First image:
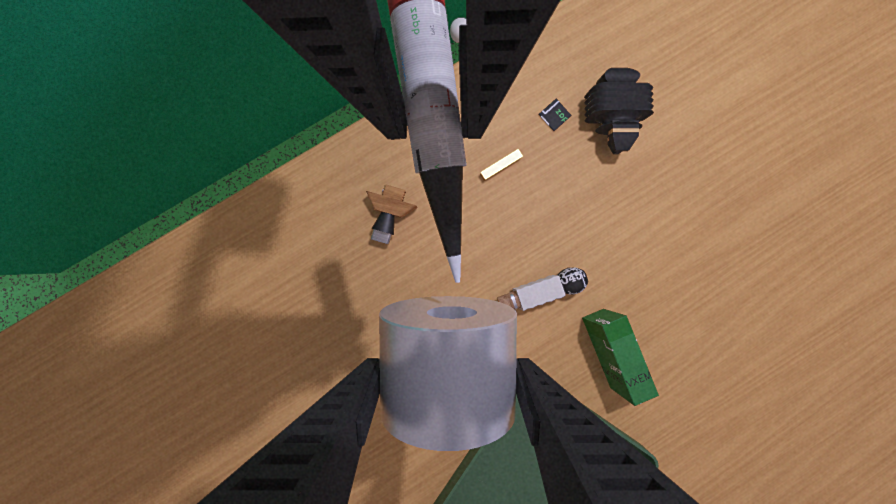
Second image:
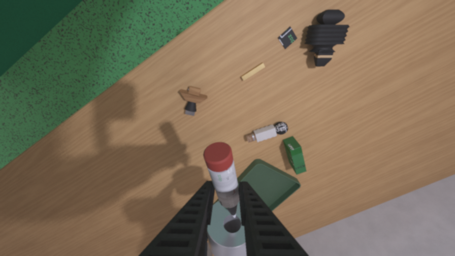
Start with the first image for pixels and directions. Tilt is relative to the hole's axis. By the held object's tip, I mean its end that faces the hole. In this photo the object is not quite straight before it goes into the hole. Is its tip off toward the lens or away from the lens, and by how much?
Away from the lens, 6°
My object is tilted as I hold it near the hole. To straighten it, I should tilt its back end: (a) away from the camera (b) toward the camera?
a
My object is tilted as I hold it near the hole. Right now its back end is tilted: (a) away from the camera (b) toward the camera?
b
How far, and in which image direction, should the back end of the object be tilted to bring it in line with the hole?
8° to the right
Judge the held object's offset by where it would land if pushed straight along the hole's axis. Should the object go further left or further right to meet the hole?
left
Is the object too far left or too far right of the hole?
right
